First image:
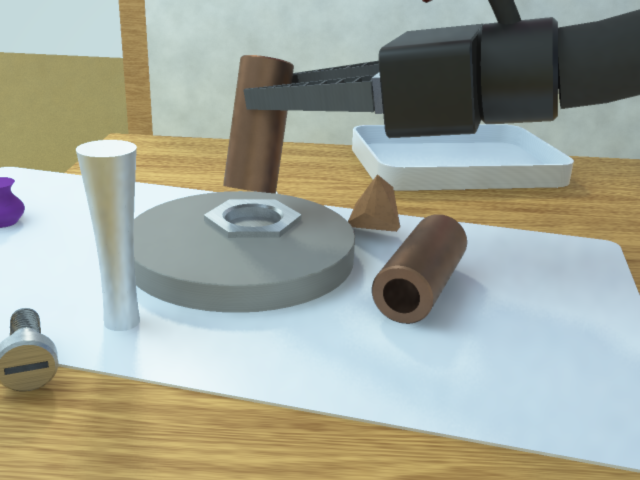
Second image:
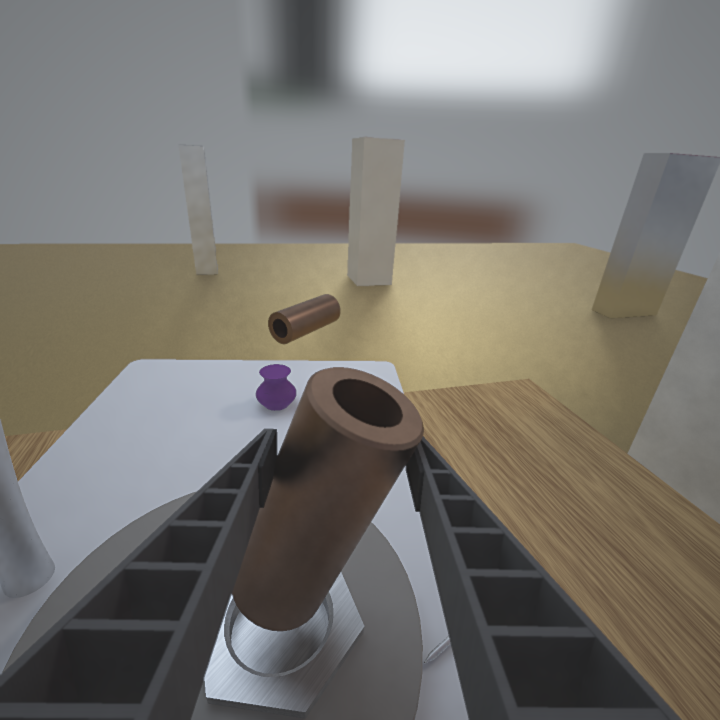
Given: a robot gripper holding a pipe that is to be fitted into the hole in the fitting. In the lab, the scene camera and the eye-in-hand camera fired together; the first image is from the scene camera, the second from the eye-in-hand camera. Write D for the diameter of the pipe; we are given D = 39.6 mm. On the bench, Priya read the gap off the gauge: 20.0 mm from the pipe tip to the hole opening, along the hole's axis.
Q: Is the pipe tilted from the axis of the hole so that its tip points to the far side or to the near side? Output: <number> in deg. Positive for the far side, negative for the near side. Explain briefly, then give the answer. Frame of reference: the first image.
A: If it were straight, the pipe would be seen about 70° from end-on
It's seen about 88° from end-on
Its tail end leans 88 - 70 = 18° to the far side, so its tip points to the near side
=> -18
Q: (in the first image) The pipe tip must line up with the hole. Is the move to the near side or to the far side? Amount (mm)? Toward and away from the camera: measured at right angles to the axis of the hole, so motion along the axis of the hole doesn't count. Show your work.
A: The first image: tip at [249, 189], hole at [253, 214]
The second image: tip at [278, 579], hole at [280, 614]
Let g be the gap along the axis, d the offset away from the first image's camera, and s the offset to the right in the first image
s ≈ -2.5 mm
In the first image it looks 18.8 mm out along the axis: 0.92 g + 0.38 d = 18.8
In the second image it looks 0.5 mm across the axis (right is positive): 0.99 d + 0.16 s = 0.5
Solving: g = 20.1 mm, d = 0.9 mm
=> Near side, 0.9 mm
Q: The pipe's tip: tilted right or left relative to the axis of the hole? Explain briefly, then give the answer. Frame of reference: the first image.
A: Tip at [249, 189]
50 mm back along its center line: [259, 122]
If it were straight, that would be at [249, 123]
The difference has a component of 9.6 px right
At about 1.38 px/mm, that's 9.6 / 1.38 = 7.0 mm
Its tail end leans asin(7.0 / 50) = 8° that way, so its tip points left
=> Left
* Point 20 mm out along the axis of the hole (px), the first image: [253, 189]
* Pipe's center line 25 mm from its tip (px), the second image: [297, 541]
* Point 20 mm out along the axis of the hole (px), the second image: [278, 585]
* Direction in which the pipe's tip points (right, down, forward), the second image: [-0.38, 0.82, 0.43]
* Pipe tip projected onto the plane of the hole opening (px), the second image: [280, 608]
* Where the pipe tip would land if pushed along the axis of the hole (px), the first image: [249, 214]
